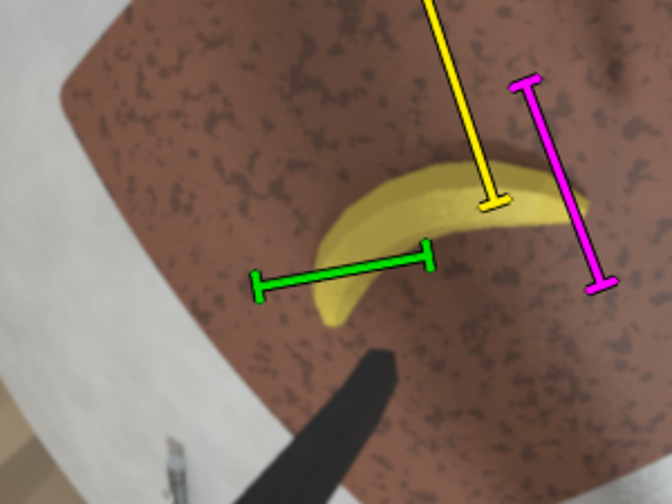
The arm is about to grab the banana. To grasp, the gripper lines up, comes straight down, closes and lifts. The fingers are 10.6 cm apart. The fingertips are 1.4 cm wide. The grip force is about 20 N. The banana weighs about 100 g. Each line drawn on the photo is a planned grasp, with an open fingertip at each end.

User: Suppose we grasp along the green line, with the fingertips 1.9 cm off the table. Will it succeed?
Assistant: No
